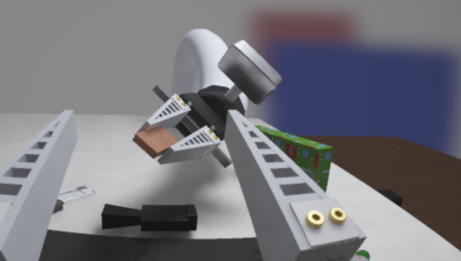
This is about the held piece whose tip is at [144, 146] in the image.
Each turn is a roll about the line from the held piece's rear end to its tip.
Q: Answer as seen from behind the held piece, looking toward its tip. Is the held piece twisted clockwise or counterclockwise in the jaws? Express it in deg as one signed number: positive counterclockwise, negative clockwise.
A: -8.7
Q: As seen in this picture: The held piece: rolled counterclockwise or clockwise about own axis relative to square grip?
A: Counterclockwise
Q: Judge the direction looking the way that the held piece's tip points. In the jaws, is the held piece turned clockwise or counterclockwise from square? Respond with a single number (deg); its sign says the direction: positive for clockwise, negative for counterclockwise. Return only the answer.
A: 8.7
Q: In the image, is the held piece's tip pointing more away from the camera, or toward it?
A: Toward
